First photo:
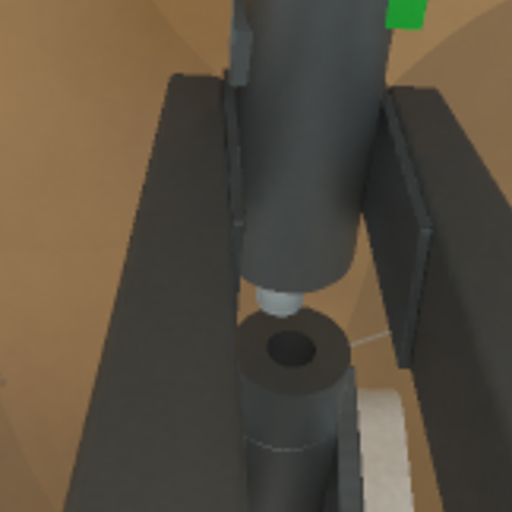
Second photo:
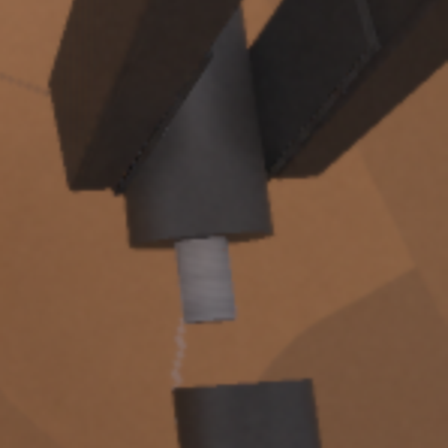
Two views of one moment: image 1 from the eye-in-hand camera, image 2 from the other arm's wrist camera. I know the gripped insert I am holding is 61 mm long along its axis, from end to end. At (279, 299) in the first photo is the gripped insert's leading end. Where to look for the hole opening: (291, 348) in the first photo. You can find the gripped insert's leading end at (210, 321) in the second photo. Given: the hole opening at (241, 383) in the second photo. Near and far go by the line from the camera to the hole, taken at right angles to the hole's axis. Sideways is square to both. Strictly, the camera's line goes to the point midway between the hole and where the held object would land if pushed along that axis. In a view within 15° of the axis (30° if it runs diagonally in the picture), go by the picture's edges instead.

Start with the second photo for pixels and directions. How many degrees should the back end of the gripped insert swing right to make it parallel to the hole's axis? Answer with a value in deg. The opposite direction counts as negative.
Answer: -1
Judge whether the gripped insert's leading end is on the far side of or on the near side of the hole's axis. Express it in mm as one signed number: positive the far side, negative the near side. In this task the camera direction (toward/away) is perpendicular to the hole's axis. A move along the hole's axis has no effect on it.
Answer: 0.5
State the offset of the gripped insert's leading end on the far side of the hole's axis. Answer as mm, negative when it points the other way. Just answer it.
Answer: 0.5
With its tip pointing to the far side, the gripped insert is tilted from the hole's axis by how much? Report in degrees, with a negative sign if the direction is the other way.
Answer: -1
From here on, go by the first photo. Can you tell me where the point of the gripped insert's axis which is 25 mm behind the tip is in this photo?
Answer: (314, 51)
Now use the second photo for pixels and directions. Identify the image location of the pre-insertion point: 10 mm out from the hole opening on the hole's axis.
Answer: (224, 255)
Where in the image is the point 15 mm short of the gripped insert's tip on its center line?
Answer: (188, 133)
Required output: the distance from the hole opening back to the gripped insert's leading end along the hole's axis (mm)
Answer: 5.0 mm
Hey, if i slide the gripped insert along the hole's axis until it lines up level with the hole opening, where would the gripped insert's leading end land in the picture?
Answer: (218, 385)
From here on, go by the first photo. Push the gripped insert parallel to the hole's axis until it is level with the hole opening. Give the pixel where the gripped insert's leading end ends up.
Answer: (274, 339)
